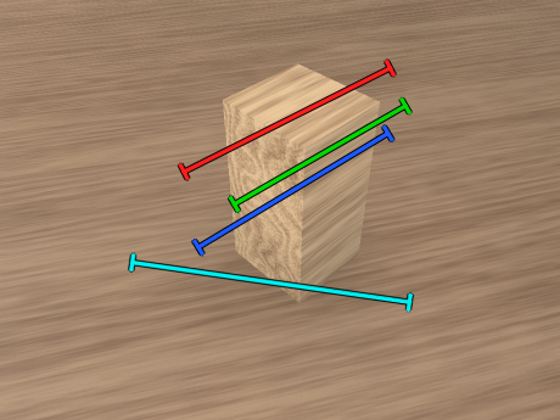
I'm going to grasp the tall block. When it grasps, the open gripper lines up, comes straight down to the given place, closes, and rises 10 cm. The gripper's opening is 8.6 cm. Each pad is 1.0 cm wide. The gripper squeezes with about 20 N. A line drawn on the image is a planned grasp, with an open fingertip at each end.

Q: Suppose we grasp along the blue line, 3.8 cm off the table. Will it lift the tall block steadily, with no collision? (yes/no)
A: yes
